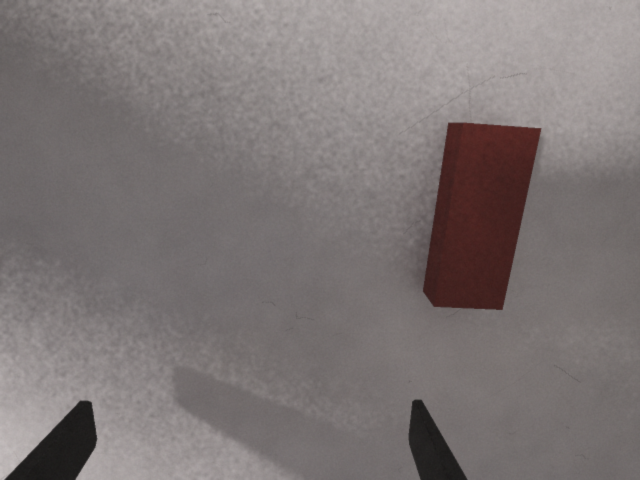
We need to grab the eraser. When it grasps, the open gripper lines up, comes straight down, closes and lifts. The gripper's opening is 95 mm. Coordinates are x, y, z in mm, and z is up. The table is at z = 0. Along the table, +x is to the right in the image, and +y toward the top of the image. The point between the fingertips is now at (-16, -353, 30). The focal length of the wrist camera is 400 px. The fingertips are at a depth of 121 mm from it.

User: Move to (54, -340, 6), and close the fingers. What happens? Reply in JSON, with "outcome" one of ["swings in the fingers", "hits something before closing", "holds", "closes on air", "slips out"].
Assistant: {"outcome": "closes on air"}

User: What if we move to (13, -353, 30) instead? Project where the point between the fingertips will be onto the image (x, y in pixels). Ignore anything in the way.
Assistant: (349, 417)

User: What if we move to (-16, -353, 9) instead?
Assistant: (262, 378)

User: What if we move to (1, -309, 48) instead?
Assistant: (311, 315)
